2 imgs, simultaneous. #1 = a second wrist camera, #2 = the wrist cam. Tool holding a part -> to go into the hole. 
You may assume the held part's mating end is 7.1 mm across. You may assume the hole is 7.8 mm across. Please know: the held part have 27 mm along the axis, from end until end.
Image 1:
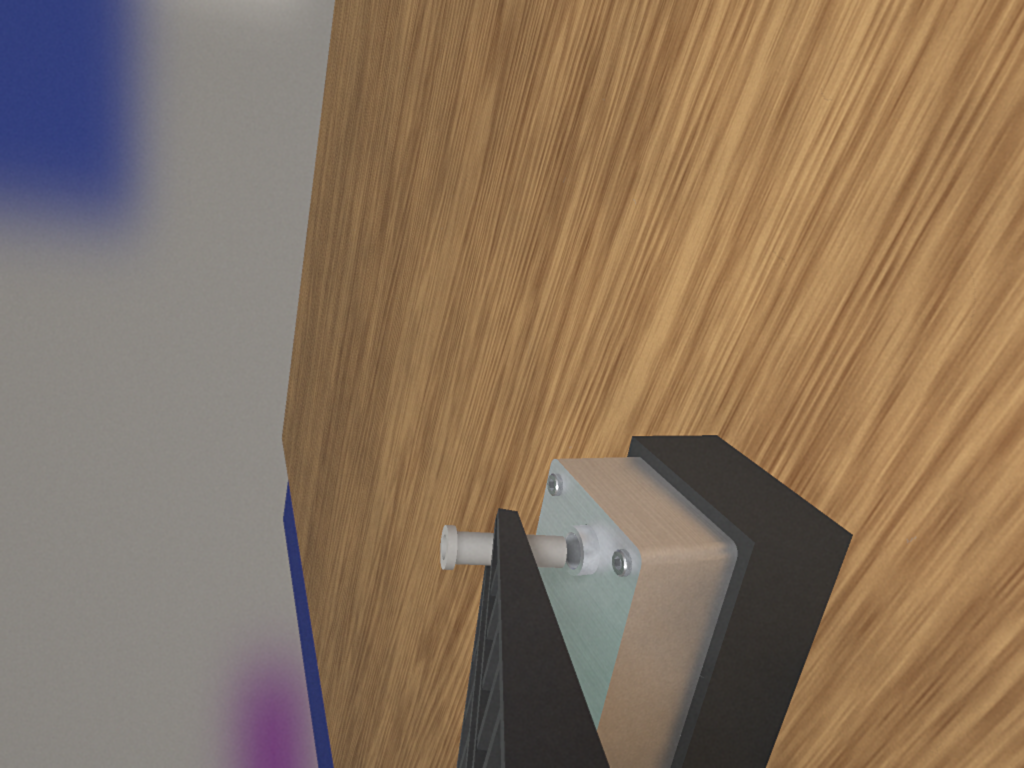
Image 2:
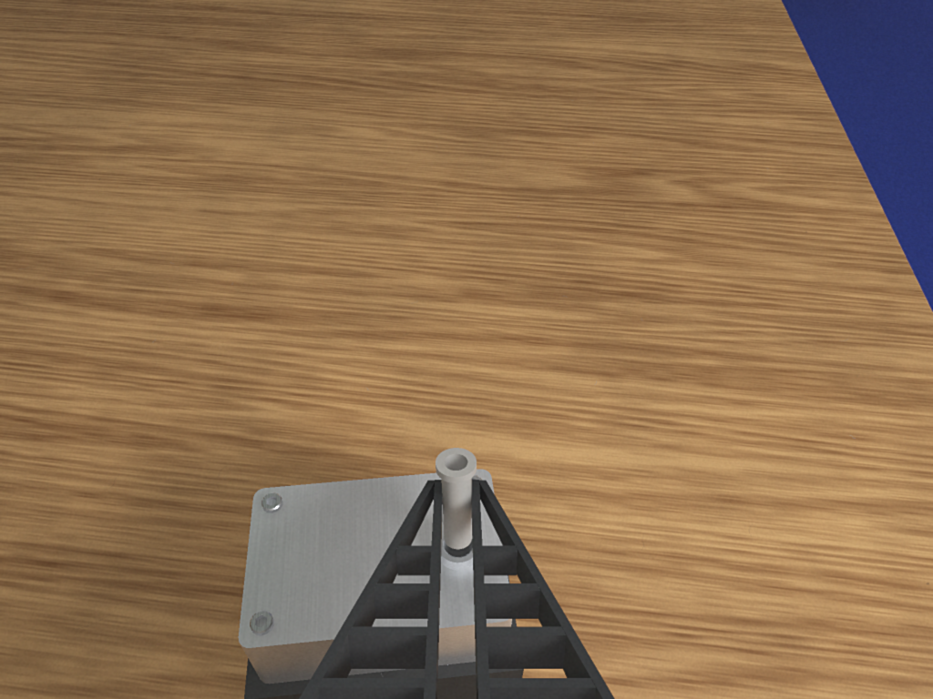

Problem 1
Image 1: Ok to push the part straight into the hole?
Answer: No. Tilt the part's tail end 6° down in the image and 9° toward the camera, pivoting on its leading end. Then push it straight in.
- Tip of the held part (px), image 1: (561, 551)
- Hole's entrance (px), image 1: (571, 550)
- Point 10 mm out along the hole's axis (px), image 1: (532, 553)
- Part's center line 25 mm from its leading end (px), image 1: (453, 547)
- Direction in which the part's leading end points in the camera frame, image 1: [0.97, 0.09, 0.23]
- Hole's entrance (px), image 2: (458, 542)
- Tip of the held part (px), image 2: (457, 537)
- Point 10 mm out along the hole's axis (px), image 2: (458, 522)
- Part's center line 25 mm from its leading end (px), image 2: (456, 468)
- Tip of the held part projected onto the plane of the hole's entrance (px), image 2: (457, 542)
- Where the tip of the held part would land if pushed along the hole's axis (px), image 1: (571, 551)

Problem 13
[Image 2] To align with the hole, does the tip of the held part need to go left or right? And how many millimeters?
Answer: Right, 0.1 mm
